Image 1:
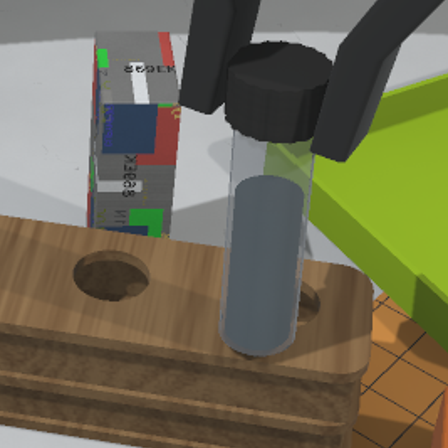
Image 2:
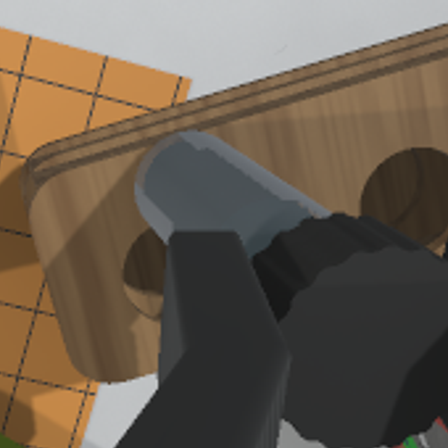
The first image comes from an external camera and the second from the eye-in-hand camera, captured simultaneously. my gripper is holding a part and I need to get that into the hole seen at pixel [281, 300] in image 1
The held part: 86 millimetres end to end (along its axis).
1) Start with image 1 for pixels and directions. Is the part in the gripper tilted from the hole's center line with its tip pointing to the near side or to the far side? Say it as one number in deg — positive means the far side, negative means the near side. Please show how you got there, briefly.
If it were straight, the part would be seen about 47° from end-on
It's seen about 52° from end-on
Its rear end leans 52 - 47 = 5° to the far side, so its tip points to the near side
=> -5

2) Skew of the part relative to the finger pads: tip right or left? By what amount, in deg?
Right, 7°

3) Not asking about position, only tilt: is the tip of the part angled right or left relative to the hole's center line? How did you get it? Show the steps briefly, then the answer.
Tip at [256, 334]
50 mm back along its center line: [270, 186]
If it were straight, that would be at [277, 195]
The difference has a component of 8.2 px left
At about 3.8 px/mm, that's 8.2 / 3.8 = 2.2 mm
Its rear end leans asin(2.2 / 50) = 3° that way, so its tip points right
=> Right

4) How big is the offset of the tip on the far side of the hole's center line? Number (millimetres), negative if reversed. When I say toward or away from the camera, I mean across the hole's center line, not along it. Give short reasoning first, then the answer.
Image 1: tip at [256, 334], hole at [281, 300]
Image 2: tip at [186, 183], hole at [177, 272]
Let g be the gap along the axis, d the offset away from image 1's camera, and s the offset to the right in image 1
s ≈ -5.4 mm
In image 1 it looks -10.6 mm out along the axis: 0.75 g + 0.66 d + 0.01 s = -10.6
In image 2 it looks -13.3 mm out along the axis: 0.33 g + 0.87 d - 0.36 s = -13.3
Solving: g = 2.0 mm, d = -18.3 mm
=> -18.3

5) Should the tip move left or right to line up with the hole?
Right

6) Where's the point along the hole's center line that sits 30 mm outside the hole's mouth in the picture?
[293, 220]

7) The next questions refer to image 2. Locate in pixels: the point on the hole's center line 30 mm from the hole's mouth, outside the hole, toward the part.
[211, 316]

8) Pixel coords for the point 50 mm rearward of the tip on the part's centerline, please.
[272, 260]

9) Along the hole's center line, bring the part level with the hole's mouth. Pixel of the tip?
[184, 182]

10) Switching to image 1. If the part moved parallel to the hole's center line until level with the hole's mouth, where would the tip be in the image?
[256, 338]
